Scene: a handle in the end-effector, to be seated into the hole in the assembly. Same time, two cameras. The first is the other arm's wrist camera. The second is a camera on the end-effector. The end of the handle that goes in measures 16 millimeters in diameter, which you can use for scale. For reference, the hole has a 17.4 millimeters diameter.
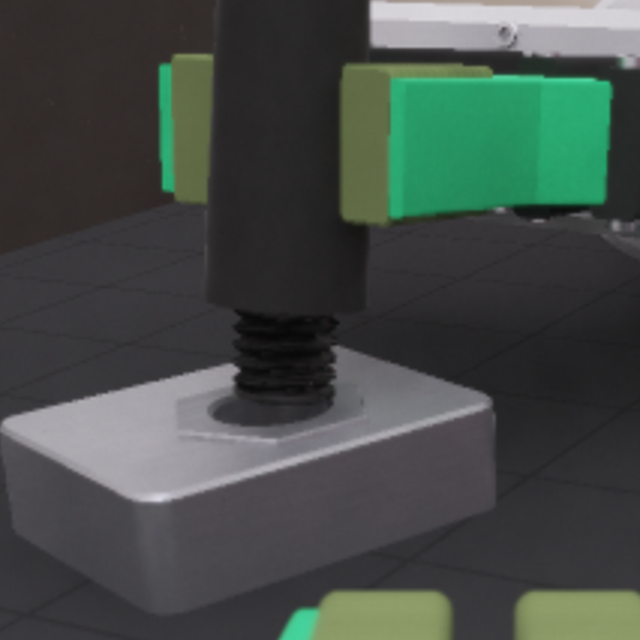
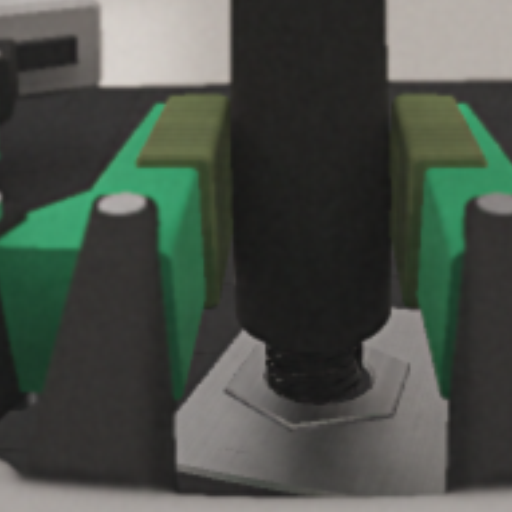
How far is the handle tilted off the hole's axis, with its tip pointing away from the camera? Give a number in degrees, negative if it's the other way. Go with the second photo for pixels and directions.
+8
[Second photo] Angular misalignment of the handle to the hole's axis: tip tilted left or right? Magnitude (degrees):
1° right
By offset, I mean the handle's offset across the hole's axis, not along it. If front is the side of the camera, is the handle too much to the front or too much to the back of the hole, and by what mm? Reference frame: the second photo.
Too much to the front, 2.3 mm.
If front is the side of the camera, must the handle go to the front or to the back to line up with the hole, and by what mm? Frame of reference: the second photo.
To the back, 2.3 mm.
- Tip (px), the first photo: (284, 395)
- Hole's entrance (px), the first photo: (270, 406)
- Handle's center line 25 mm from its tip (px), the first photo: (288, 225)
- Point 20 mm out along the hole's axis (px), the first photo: (258, 273)
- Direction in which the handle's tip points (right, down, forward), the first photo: [-0.06, 0.94, 0.33]
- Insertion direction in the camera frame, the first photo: [0.03, 0.90, 0.43]
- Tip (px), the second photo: (314, 376)
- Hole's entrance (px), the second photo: (319, 375)
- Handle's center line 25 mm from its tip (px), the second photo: (312, 245)
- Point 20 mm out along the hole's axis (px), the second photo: (320, 266)
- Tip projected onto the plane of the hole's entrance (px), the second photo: (314, 382)
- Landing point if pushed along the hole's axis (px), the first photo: (284, 403)
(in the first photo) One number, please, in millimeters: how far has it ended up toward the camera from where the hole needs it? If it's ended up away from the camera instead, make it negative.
-1.1 mm
